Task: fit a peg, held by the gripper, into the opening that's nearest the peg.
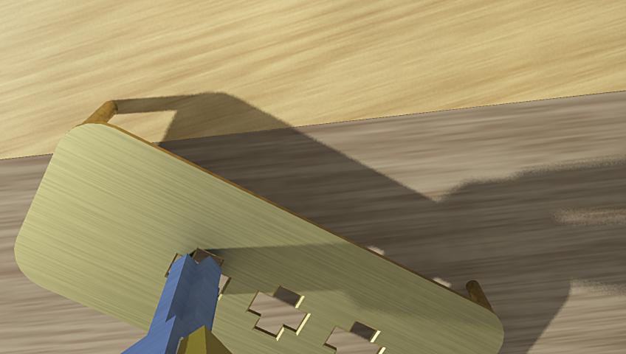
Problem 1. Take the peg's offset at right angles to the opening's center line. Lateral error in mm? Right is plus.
-0.6 mm
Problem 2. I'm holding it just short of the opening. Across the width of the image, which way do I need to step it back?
To the right.
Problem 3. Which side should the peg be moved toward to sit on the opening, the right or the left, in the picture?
right
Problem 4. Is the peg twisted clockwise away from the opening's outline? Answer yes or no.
Yes
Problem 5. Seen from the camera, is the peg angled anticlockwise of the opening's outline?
No
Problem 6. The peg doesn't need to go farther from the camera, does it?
Yes, it does.
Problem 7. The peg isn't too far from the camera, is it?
No, it isn't.
